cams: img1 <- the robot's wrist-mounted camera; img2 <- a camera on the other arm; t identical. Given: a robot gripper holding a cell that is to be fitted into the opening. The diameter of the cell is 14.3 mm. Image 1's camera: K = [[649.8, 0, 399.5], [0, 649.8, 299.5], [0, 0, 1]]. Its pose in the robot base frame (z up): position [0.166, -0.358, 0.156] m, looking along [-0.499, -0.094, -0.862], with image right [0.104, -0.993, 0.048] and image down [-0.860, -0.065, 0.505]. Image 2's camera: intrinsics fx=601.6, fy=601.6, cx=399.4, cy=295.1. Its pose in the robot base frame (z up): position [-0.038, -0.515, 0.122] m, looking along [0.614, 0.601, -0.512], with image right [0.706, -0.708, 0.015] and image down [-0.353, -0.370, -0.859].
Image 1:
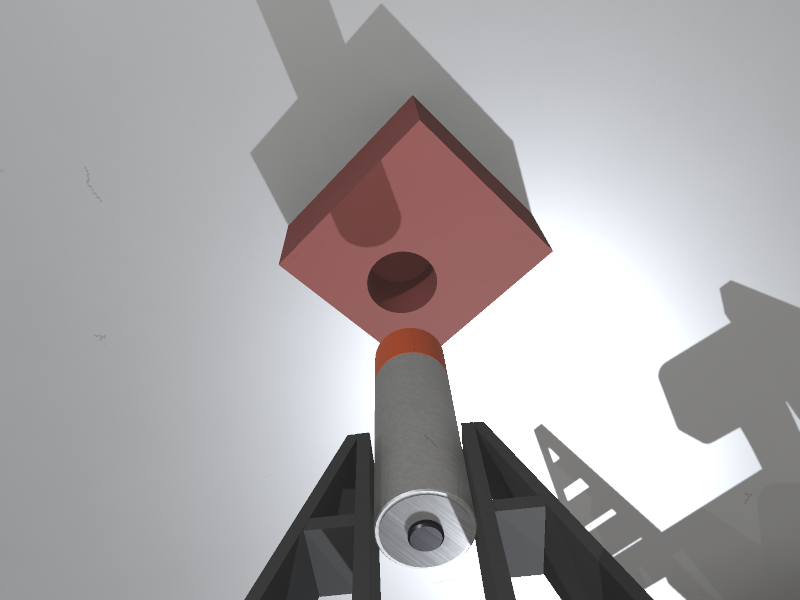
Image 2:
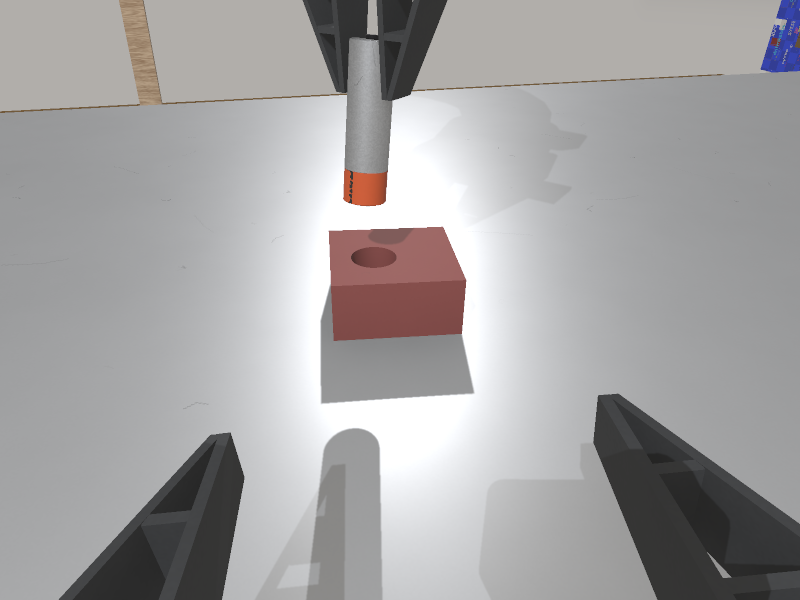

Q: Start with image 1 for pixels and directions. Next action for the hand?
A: Swing the cell's rear end 7° farther from the camera, pivoting on its tip. Move the cell 5 mm closer to the camera. Then slide it straight in.
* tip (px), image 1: (409, 357)
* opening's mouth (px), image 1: (402, 283)
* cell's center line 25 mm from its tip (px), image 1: (415, 427)
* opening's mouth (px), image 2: (373, 257)
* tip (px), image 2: (364, 200)
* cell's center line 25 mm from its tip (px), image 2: (368, 124)
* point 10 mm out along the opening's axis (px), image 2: (373, 231)
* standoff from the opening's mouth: 23 mm
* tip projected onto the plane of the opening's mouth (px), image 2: (365, 262)
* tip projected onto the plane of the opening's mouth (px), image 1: (403, 301)
